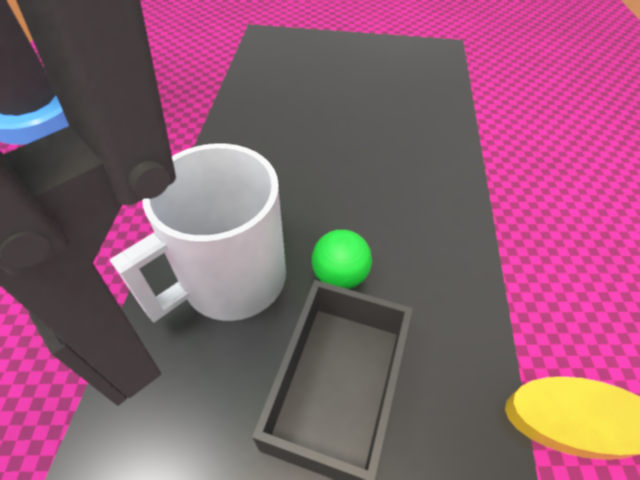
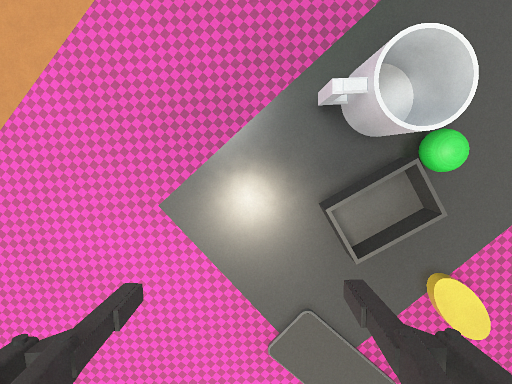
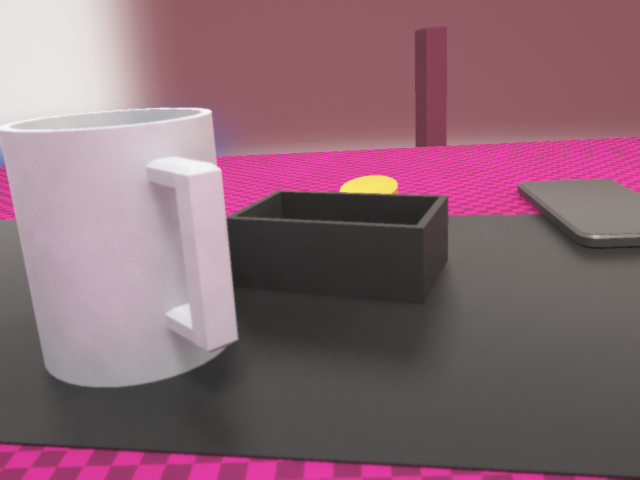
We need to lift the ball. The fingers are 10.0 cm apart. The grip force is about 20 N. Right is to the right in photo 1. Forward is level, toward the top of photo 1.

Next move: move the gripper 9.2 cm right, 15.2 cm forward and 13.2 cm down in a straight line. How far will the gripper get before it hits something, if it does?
All the way
